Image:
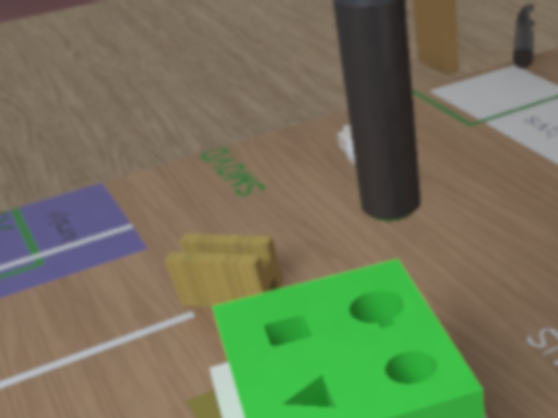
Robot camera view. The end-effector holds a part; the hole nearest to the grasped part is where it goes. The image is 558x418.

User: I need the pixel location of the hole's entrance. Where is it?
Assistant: [410, 367]
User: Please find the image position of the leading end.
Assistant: [391, 209]
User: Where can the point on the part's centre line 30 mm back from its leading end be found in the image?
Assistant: [373, 41]
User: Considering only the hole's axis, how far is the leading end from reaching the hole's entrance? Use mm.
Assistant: 40.7 mm
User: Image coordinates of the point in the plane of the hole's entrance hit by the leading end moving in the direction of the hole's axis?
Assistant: [412, 370]
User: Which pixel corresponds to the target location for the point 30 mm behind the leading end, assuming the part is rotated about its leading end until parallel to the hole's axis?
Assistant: [370, 42]
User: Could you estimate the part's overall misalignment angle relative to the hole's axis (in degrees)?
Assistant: 1°
